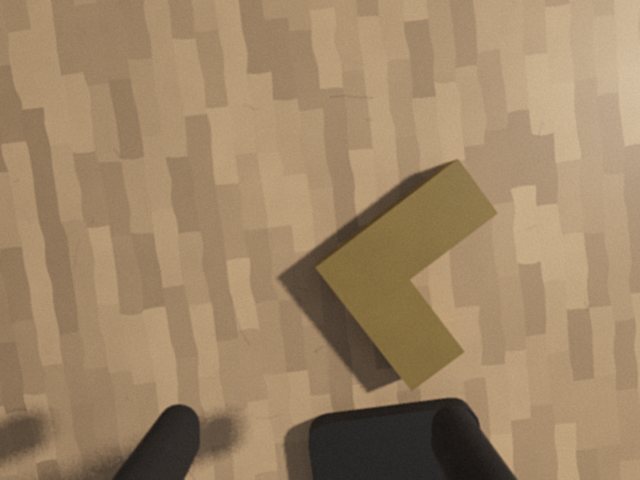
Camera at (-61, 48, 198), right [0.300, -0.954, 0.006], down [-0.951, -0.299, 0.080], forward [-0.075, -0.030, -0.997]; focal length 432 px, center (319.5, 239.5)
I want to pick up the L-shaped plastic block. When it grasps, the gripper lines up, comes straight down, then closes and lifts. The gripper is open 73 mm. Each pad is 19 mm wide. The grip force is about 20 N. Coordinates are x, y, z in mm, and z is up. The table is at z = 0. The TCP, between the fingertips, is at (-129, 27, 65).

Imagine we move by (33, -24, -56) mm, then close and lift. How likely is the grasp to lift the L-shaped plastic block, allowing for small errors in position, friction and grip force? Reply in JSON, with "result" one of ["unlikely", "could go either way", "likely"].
{"result": "could go either way"}
